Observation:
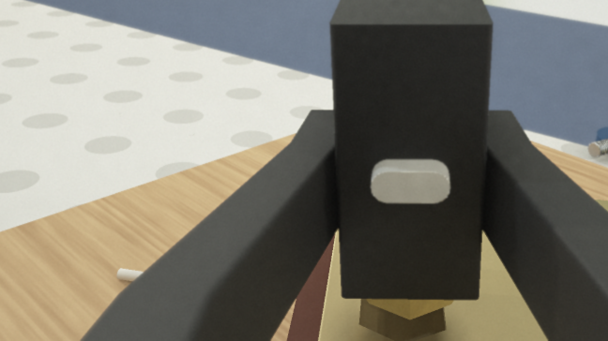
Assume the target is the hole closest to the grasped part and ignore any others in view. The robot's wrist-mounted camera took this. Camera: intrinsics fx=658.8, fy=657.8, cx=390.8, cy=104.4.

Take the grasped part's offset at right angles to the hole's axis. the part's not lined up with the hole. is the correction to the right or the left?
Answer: to the left
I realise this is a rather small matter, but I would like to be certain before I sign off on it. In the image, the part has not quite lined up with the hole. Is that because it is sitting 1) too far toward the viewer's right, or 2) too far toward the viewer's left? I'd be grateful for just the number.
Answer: 1
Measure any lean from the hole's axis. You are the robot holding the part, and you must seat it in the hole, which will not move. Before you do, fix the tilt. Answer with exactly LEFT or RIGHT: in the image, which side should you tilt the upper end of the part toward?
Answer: RIGHT
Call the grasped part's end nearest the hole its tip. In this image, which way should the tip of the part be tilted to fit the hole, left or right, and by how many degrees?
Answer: Left, 4 degrees
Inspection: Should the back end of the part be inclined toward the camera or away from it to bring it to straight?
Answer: The back end should be inclined 2° away from the camera.
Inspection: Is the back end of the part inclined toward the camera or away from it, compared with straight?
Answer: The back end is inclined 2° toward the camera.
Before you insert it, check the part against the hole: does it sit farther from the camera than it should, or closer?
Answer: Farther
